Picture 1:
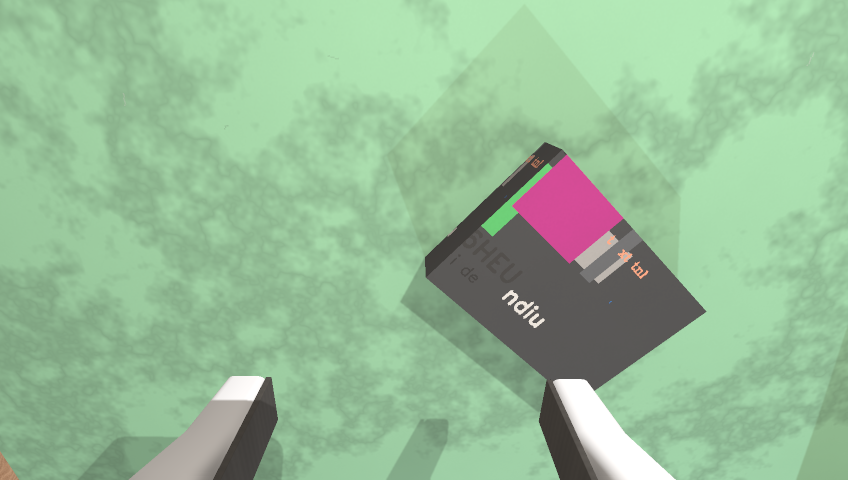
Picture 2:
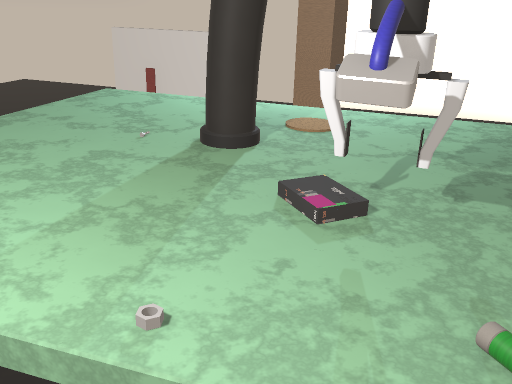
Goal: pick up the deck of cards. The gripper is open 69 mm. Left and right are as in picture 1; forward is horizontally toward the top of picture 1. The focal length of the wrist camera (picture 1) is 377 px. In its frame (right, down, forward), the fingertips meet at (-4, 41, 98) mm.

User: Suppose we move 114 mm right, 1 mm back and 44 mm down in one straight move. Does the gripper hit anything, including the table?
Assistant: Yes.

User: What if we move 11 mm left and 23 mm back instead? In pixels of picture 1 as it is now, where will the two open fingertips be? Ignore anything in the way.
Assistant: (248, 461) and (495, 461)

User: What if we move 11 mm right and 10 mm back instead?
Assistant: (322, 426) and (577, 428)
